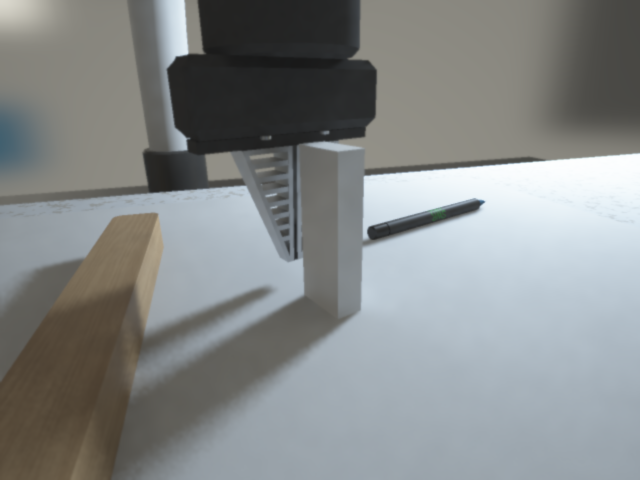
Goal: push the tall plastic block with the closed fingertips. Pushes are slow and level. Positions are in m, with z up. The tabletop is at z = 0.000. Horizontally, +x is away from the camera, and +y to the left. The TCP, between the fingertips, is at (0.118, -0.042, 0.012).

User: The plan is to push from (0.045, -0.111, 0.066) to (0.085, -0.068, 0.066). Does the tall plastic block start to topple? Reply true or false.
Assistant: true
